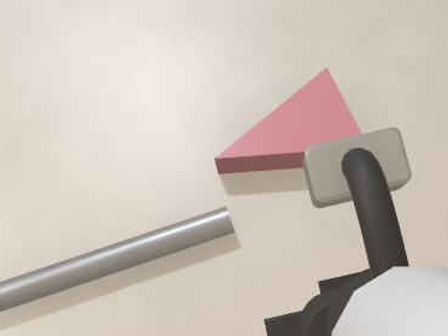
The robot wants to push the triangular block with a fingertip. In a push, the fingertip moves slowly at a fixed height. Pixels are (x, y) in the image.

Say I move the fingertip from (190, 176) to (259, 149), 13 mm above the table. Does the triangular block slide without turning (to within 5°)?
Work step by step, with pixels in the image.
In the image, it goes mostly right.
The center of mass is at (304, 131).
The push's line passes through the center of mass.
Pushing right, through the center of mass, slides it with almost no turn.
Answer: Yes
